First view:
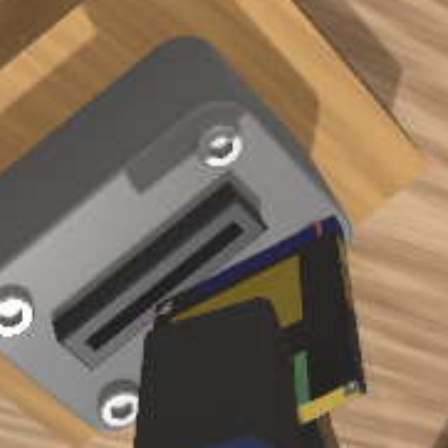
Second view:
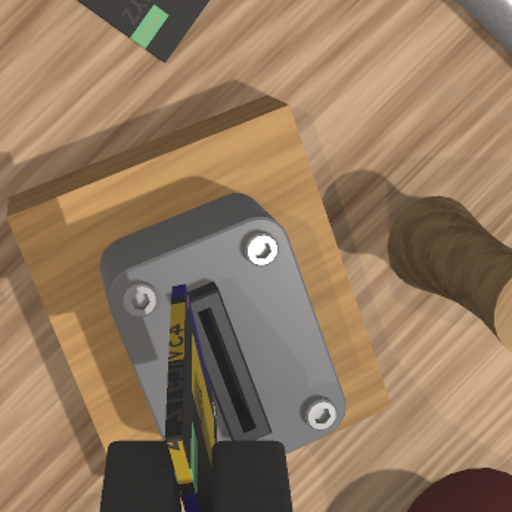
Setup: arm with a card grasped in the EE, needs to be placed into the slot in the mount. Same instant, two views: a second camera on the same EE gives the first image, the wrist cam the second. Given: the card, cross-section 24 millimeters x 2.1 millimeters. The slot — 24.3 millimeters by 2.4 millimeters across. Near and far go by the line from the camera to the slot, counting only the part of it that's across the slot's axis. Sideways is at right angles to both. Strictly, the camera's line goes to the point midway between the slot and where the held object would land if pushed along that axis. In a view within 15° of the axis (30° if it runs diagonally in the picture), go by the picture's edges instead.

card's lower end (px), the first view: [248, 265]
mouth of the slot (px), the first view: [164, 286]
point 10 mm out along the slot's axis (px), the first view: [183, 336]
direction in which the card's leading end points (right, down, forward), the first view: [-0.01, -0.32, 0.95]
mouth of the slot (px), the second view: [227, 371]
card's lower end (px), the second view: [194, 348]
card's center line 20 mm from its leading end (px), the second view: [194, 442]
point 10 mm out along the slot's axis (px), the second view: [241, 397]
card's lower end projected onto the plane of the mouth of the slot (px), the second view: [181, 319]
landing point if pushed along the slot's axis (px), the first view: [220, 207]
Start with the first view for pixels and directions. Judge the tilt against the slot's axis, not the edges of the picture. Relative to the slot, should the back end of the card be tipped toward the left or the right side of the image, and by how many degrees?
Toward the right side, 13 degrees
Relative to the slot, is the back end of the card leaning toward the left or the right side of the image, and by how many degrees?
Toward the left side, 13 degrees
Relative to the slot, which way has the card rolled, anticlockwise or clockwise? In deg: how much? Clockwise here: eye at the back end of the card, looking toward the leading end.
clockwise, 7°
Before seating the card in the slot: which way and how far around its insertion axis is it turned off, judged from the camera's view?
clockwise 7°
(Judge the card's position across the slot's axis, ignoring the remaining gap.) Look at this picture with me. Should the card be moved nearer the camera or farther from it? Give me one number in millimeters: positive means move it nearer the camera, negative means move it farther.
-7.7 mm
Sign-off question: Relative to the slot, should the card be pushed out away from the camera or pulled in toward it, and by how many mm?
Out away from the camera, 7.7 mm
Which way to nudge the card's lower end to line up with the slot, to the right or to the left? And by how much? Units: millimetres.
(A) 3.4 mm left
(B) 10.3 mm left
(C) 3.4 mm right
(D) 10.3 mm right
B
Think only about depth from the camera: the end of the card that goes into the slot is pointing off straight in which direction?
Away from the camera
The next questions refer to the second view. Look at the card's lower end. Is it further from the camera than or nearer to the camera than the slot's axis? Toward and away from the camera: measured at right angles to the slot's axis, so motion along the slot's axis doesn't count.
nearer
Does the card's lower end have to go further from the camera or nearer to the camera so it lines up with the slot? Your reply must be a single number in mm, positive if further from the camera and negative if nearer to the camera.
+12.5
